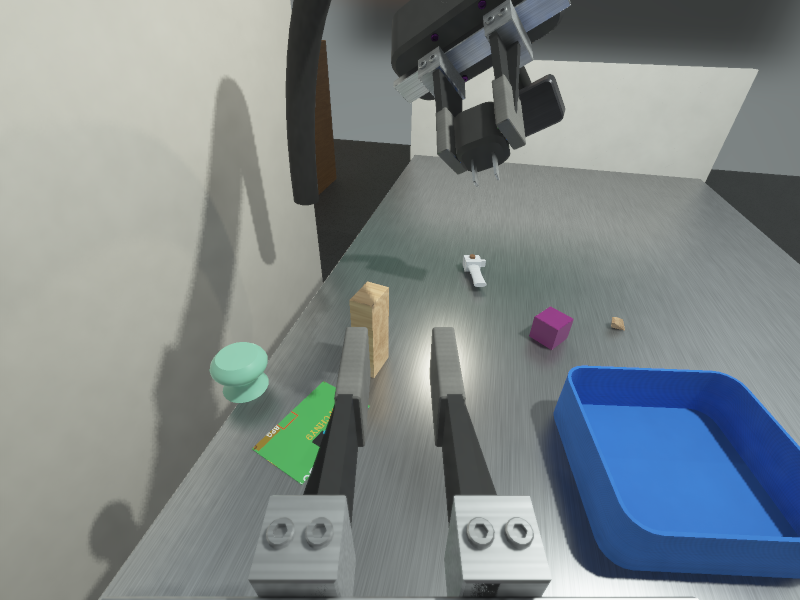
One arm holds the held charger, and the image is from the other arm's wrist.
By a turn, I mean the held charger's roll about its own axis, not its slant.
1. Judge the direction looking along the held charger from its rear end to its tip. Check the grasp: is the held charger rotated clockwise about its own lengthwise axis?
No
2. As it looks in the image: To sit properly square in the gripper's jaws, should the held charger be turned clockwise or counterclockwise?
Counterclockwise
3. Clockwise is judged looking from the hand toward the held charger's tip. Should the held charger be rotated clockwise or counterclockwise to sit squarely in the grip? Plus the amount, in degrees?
Clockwise, 9 degrees
